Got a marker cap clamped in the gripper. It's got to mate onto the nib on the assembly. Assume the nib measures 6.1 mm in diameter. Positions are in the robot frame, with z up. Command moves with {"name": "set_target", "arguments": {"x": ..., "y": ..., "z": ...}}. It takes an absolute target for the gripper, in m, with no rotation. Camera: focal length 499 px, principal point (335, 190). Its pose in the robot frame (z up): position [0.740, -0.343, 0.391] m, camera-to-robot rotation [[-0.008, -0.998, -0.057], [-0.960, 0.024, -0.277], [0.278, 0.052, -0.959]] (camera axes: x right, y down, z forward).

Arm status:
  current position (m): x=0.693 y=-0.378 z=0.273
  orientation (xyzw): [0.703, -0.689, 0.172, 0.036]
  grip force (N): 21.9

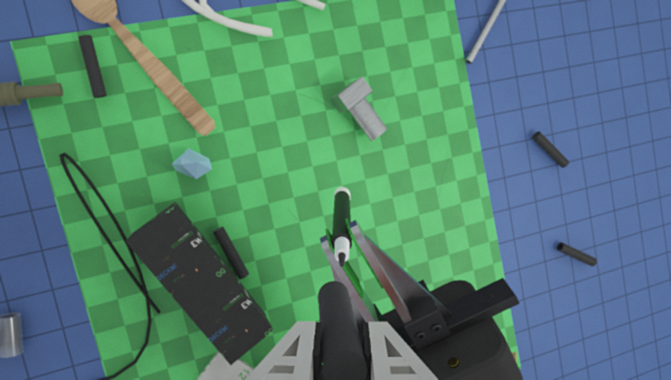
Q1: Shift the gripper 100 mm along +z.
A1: {"name": "set_target", "arguments": {"x": 0.693, "y": -0.378, "z": 0.373}}

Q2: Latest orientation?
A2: [0.703, -0.689, 0.172, 0.036]
